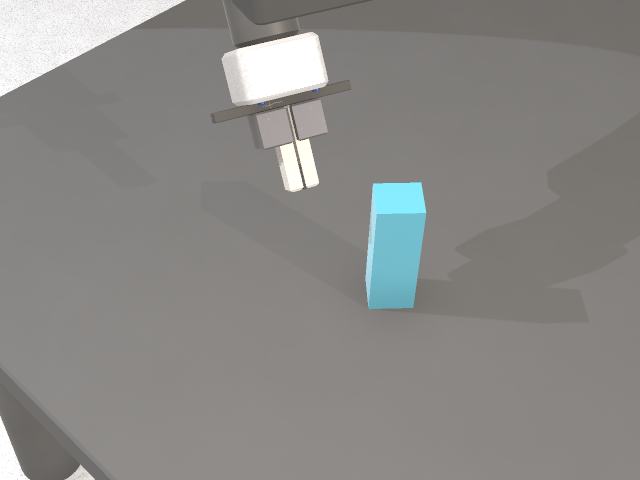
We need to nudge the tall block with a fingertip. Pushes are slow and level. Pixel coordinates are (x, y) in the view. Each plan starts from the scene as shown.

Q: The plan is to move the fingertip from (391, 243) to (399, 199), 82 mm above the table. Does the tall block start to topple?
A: Yes.

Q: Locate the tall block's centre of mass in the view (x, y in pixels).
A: (393, 248)

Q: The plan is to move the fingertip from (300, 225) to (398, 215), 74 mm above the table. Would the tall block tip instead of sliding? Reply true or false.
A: true
